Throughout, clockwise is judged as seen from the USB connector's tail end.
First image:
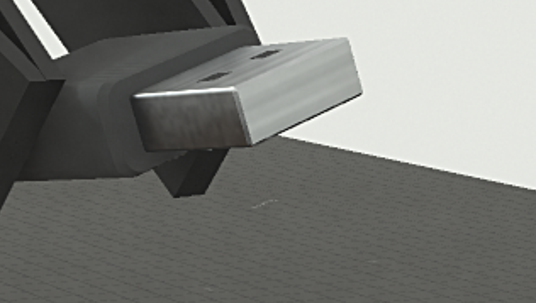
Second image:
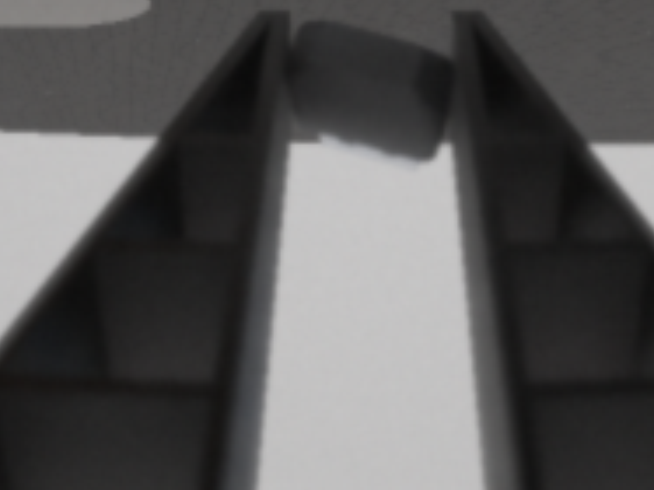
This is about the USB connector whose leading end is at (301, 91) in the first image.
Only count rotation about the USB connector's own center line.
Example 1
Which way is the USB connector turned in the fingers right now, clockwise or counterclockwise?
Clockwise
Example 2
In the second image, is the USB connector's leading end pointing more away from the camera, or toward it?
Away
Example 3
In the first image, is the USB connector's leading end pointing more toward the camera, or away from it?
Toward
